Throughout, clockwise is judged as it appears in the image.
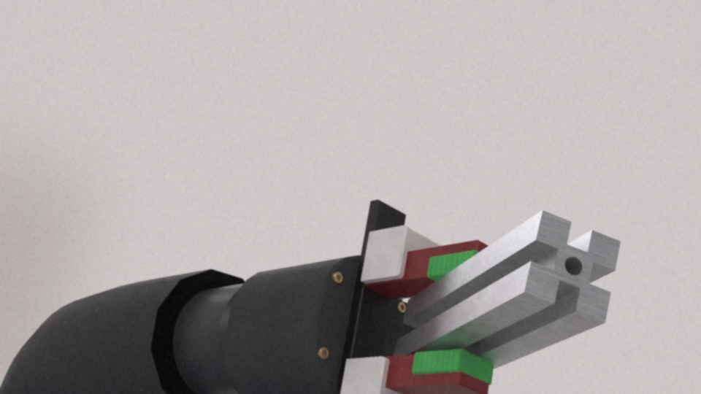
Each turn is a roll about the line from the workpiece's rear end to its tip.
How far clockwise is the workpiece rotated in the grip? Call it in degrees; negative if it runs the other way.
6
